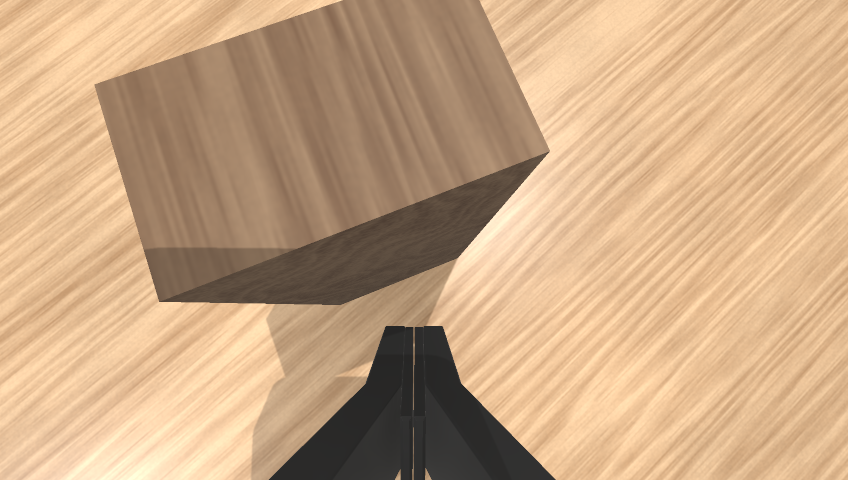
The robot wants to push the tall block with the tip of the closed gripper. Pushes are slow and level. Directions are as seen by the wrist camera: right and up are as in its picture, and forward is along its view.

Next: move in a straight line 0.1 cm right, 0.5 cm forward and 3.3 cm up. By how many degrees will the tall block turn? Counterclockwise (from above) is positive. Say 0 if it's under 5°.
37
